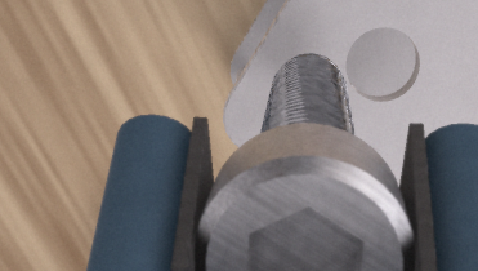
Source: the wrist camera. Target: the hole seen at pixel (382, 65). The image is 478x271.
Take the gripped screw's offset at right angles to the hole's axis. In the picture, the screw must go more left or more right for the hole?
More right
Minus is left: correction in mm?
17 mm
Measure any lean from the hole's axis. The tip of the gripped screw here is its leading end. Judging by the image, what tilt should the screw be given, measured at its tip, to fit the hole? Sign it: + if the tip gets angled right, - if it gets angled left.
-3°
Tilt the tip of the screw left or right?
Left
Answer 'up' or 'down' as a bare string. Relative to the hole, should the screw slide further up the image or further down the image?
up
